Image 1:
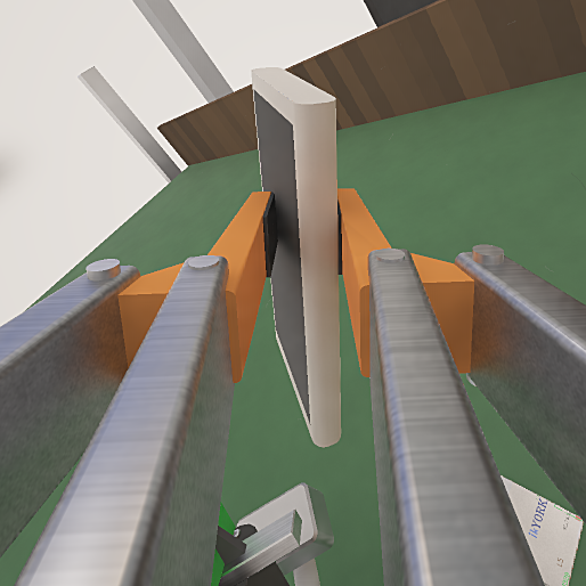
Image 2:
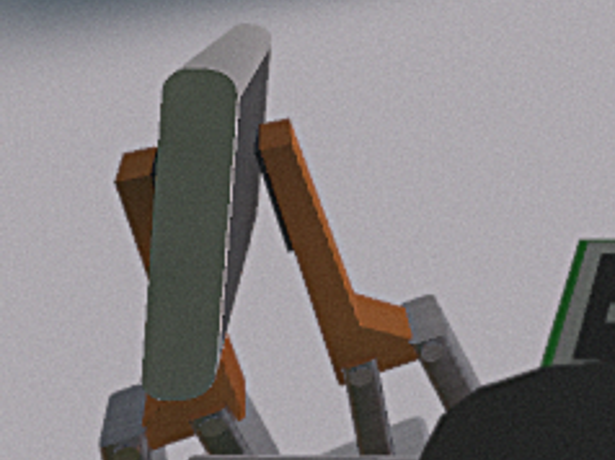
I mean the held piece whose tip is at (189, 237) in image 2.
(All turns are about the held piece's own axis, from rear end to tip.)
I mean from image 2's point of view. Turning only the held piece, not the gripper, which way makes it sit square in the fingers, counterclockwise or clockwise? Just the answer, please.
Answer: counterclockwise
